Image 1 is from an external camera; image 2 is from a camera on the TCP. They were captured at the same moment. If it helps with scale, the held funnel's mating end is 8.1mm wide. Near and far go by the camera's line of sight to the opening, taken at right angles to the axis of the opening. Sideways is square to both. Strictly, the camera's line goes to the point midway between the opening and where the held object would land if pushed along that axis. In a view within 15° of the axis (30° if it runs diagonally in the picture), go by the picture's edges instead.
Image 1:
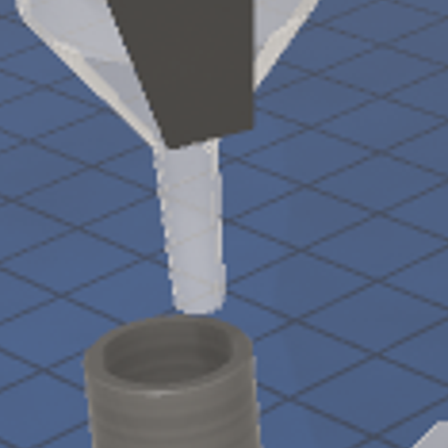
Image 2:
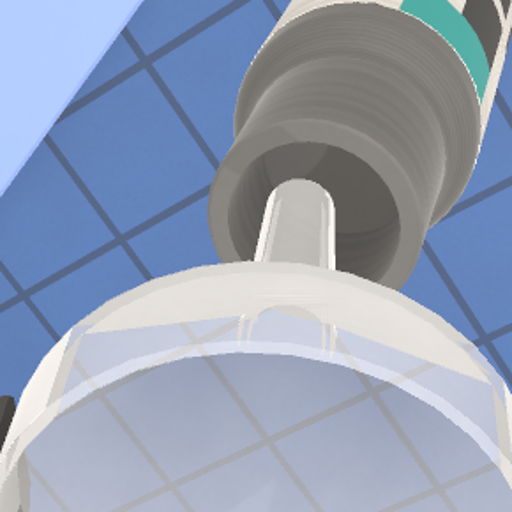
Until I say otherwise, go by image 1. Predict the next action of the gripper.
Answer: Swing the held funnel's back end 9° away from the camera, pivoting on its tip. Shift the held funnel 4.7 mm left. Then slide it straight in.
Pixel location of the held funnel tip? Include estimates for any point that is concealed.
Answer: (199, 299)
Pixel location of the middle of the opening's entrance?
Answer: (167, 352)
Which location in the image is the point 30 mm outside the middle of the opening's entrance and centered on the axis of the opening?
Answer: (146, 139)
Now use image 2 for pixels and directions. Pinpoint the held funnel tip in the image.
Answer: (300, 210)
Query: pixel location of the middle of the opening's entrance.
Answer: (313, 225)
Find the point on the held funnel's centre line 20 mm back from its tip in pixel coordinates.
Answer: (289, 314)
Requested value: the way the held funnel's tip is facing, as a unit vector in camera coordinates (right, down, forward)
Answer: [0.06, -0.57, 0.82]
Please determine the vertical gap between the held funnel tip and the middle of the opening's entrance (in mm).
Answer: 6.9 mm
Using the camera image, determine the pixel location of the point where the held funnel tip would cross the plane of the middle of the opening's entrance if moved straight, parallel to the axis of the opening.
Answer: (314, 181)
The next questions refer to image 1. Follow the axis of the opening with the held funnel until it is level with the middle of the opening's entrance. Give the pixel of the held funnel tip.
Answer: (203, 347)
